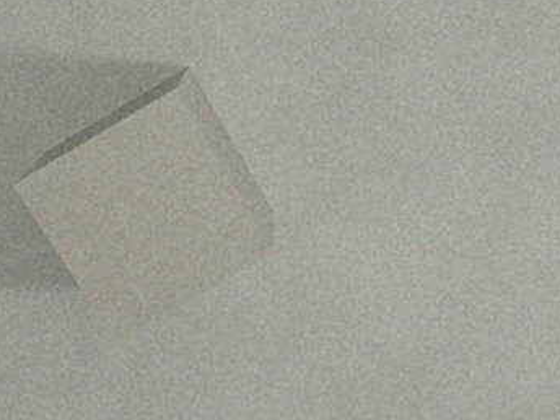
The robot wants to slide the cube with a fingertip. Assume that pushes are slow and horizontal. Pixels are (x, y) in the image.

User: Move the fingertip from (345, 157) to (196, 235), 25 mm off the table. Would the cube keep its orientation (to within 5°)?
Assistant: No
